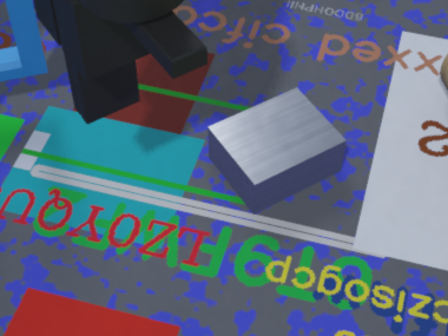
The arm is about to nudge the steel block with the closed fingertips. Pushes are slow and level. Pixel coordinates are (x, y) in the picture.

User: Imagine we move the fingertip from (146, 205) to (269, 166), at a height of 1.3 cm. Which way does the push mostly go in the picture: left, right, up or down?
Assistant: right

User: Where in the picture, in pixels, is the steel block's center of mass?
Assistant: (275, 149)

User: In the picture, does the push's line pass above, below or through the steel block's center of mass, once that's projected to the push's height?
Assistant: Below it

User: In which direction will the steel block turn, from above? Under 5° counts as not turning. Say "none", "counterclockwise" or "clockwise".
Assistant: counterclockwise
